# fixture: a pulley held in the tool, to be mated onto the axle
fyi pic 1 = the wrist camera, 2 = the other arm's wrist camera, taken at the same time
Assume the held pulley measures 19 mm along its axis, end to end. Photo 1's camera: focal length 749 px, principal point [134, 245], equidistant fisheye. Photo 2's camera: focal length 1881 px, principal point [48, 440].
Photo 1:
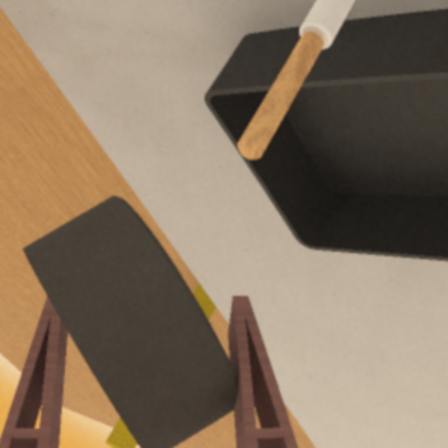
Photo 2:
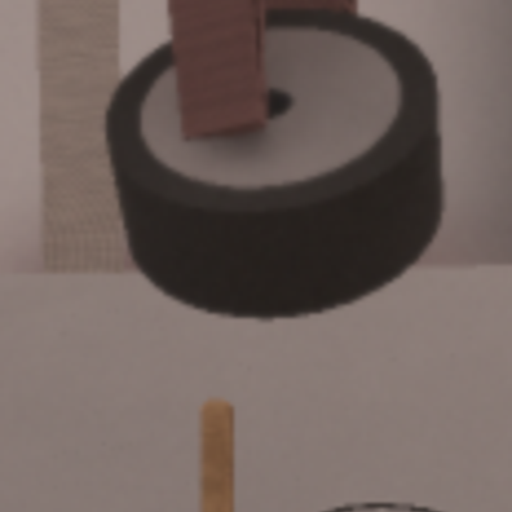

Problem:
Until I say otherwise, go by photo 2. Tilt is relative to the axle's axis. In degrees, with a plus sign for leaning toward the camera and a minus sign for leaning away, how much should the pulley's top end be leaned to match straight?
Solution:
-30°
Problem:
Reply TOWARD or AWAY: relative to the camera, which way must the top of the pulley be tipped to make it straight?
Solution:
AWAY
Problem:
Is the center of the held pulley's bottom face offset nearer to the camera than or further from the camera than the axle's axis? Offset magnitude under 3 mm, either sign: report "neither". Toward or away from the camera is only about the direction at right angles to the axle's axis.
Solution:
nearer
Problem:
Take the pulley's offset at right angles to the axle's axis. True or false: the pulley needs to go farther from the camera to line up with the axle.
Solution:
True
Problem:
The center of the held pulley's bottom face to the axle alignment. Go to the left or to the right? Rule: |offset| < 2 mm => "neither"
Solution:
left
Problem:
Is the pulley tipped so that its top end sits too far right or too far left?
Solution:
left
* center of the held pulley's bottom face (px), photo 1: [178, 299]
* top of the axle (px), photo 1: [247, 153]
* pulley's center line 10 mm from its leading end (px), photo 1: [131, 328]
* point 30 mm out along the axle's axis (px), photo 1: [171, 281]
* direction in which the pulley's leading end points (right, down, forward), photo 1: [0.86, -0.51, 0.10]
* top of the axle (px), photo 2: [216, 401]
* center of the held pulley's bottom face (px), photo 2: [282, 214]
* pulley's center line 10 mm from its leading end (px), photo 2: [275, 159]
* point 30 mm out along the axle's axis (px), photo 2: [216, 200]
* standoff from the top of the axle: 28.4 mm
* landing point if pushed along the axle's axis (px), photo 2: [280, 408]
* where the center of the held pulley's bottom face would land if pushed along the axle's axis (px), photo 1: [245, 183]
